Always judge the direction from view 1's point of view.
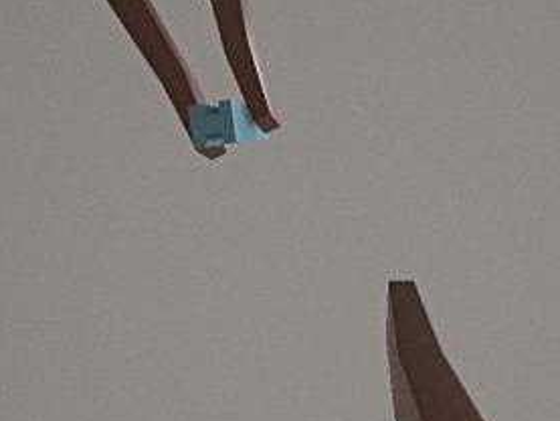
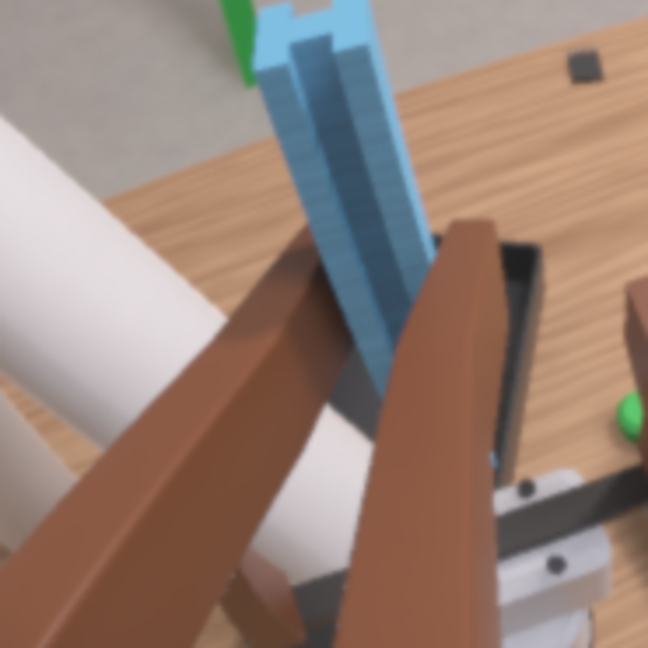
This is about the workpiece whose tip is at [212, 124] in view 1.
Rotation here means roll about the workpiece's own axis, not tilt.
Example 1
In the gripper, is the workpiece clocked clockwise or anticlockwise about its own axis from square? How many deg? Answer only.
Clockwise, 17°
